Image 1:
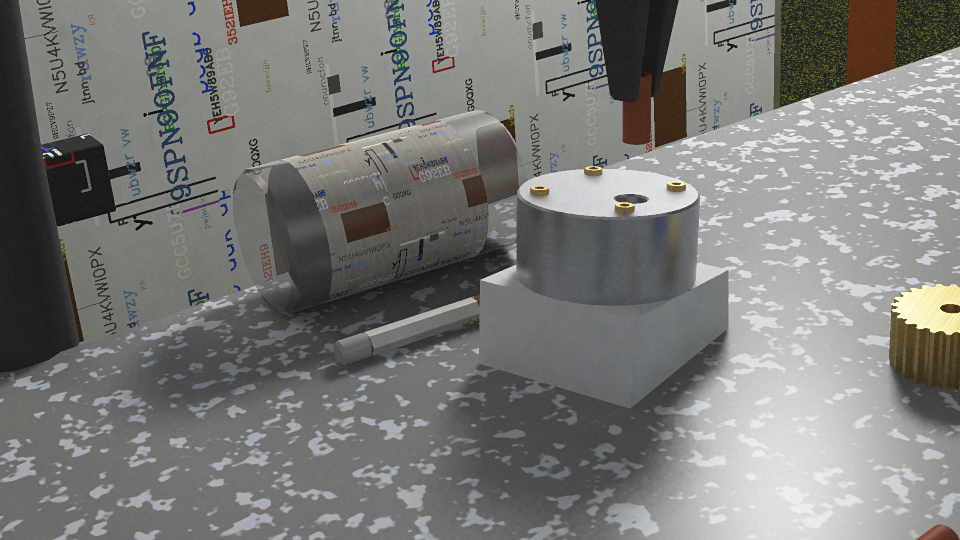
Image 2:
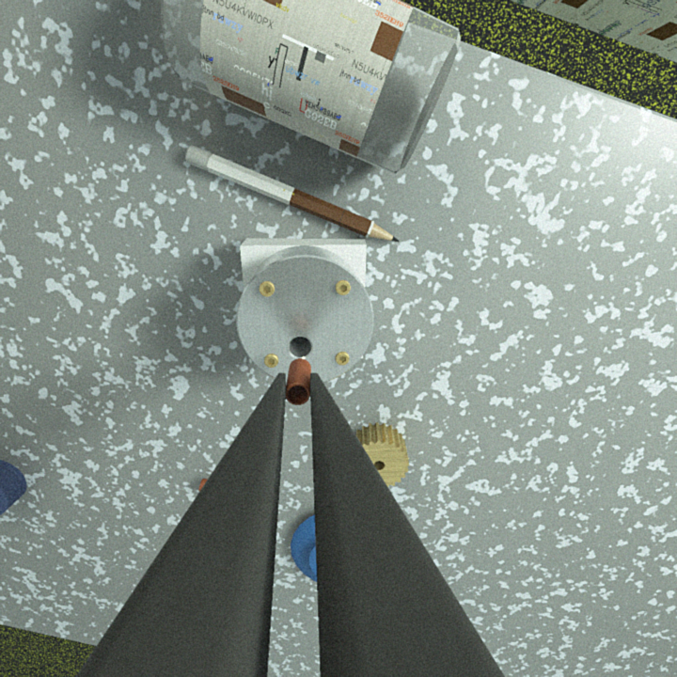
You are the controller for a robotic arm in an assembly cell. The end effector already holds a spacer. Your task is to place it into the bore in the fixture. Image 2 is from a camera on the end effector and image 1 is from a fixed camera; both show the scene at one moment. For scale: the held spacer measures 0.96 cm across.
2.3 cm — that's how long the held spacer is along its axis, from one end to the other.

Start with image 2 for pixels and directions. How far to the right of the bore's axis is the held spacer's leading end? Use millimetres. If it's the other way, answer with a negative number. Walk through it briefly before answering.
Leading end at [300, 368], bore at [300, 347]
Gap along the axis ≈ 20.8 mm
Pushed straight in, it lands at [300, 349]
Its miss has a component of 0.0 px right
Scale that way ≈ 2.09 px/mm
Offset = 0.0 / 2.09 = 0.0 mm
Final answer: 0.0
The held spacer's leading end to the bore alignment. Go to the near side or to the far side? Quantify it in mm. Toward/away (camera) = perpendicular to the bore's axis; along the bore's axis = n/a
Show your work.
Image 2: leading end at [300, 368], bore at [300, 347]
Image 1: leading end at [636, 141], bore at [631, 198]
Let g be the gap along the axis, d the offset away from image 2's camera, and s the offset to the right in image 2
s ≈ 0.0 mm
In image 2 it looks 9.1 mm out along the axis: 0.38 g + 0.92 d = 9.1
In image 1 it looks 19.8 mm out along the axis: 0.96 g - 0.15 d + 0.23 s = 19.8
Solving: g = 20.8 mm, d = 1.3 mm
Final answer: 1.3 mm to the near side
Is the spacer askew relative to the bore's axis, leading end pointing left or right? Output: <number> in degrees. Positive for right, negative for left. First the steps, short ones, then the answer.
Leading end at [300, 368]
20 mm back along its center line: [297, 390]
If it were straight, that would be at [299, 390]
The difference has a component of 2.0 px left
At about 2.61 px/mm, that's 2.0 / 2.61 = 0.8 mm
Its back end leans asin(0.8 / 20) = 2° that way, so its leading end points right
Final answer: 2
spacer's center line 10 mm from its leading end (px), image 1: [636, 112]
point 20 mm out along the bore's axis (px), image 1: [633, 142]
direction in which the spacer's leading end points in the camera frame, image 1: [0.03, 0.94, 0.34]
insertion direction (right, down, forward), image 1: [0.00, 0.95, 0.32]
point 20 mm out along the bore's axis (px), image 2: [300, 365]
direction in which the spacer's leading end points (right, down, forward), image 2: [-0.05, -0.35, 0.94]
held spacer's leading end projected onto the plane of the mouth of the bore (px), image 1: [634, 199]
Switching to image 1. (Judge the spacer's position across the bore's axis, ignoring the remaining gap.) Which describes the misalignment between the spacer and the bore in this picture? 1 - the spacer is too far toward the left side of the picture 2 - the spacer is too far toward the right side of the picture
2
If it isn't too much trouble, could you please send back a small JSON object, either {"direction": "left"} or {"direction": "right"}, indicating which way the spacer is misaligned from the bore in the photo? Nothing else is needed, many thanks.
{"direction": "right"}
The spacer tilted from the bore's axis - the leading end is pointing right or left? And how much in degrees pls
2 degrees right
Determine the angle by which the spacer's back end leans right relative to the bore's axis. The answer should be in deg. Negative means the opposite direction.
-2
